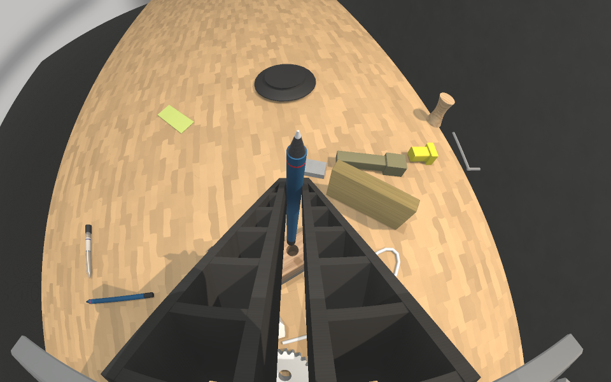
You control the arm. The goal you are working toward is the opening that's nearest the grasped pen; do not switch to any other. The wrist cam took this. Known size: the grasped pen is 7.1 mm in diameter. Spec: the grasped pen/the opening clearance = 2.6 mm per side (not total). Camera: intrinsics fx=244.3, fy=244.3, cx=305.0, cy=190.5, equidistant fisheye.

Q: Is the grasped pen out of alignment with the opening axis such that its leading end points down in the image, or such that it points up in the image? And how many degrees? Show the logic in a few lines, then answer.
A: Leading end at x=291, y=241
50 mm back along its center line: x=292, y=222
If it were straight, that would be at x=288, y=221
The difference has a component of 0.7 px down in the image
At about 1.51 px/mm, that's 0.7 / 1.51 = 0.5 mm
Its top leans asin(0.5 / 50) = 1° that way, so its leading end points up in the image
Final answer: Up, 1°
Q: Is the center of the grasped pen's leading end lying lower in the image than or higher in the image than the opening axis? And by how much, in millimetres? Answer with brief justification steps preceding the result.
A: Leading end at x=291, y=241, opening at x=292, y=250
Gap along the axis ≈ 50.0 mm
Pushed straight in, it lands at x=292, y=253
Its miss has a component of 3.7 px down in the image
Scale that way ≈ 0.96 px/mm
Offset = 3.7 / 0.96 = 3.9 mm
Final answer: Lower, 3.9 mm
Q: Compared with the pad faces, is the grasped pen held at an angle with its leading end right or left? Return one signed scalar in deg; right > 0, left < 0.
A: -3
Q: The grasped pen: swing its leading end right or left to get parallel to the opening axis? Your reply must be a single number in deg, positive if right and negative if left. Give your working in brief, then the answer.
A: Leading end at x=291, y=241
50 mm back along its center line: x=292, y=222
If it were straight, that would be at x=288, y=221
The difference has a component of 3.6 px right
At about 1.6 px/mm, that's 3.6 / 1.6 = 2.2 mm
Its top leans asin(2.2 / 50) = 3° that way, so its leading end points left
Final answer: 3
